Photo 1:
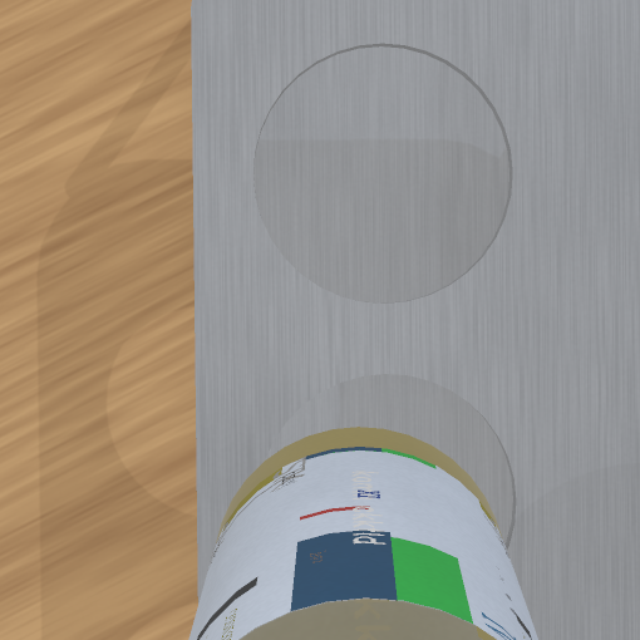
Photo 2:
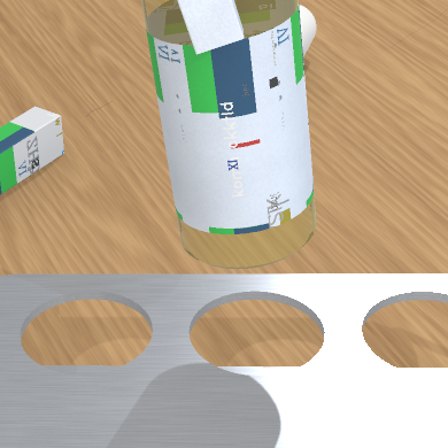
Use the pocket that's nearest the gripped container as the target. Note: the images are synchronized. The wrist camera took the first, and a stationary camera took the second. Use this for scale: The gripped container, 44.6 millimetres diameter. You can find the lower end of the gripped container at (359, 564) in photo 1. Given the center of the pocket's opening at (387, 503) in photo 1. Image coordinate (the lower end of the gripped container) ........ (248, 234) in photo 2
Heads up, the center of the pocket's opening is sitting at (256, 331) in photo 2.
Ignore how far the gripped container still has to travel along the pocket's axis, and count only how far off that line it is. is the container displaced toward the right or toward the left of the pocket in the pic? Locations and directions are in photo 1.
toward the left
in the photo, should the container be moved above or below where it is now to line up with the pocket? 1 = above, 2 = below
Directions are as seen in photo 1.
1
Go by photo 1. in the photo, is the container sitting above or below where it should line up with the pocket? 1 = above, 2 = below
2
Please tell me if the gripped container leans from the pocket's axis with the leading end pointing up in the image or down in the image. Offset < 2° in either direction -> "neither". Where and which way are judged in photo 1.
Up
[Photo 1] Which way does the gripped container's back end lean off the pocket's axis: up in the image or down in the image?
Down
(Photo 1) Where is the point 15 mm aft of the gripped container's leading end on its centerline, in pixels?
(360, 598)
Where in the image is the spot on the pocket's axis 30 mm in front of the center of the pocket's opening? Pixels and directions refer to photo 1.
(400, 533)
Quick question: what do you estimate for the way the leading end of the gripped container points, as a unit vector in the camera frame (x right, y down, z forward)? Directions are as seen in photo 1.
[-0.01, -0.14, 0.99]
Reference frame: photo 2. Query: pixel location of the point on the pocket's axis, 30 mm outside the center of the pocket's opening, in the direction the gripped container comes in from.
(259, 260)
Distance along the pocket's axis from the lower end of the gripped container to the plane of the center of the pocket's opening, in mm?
35.6 mm
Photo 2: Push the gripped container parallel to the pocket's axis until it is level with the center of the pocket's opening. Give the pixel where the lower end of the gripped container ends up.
(245, 319)
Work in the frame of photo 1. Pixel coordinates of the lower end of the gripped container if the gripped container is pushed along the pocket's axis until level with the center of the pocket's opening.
(349, 525)
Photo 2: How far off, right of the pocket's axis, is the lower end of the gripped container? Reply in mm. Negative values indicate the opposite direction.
-4.0
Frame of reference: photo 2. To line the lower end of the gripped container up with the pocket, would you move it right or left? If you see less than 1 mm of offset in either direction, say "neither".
Right
